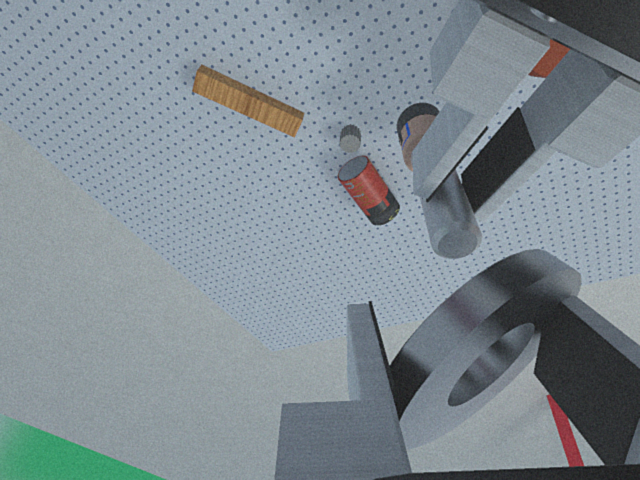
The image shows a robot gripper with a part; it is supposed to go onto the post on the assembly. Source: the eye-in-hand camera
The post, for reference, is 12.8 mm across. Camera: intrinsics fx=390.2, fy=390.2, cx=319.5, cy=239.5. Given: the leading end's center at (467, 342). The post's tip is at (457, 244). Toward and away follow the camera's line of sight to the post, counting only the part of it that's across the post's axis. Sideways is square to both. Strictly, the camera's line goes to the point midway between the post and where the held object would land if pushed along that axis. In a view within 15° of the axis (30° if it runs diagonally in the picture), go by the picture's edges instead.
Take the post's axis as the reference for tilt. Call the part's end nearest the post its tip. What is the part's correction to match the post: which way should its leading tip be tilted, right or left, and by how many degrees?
Right, 31 degrees

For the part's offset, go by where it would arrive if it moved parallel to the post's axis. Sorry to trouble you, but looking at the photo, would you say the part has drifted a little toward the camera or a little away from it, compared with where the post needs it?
away

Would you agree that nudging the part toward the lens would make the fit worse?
No

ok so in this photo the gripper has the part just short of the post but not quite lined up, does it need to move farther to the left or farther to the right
farther to the right

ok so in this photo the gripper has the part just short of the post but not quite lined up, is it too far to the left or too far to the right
too far to the left
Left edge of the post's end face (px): (438, 249)
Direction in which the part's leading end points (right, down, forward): [-0.51, -0.56, 0.66]
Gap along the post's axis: 26.9 mm
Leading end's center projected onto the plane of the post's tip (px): (443, 256)
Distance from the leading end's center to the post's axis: 5.0 mm
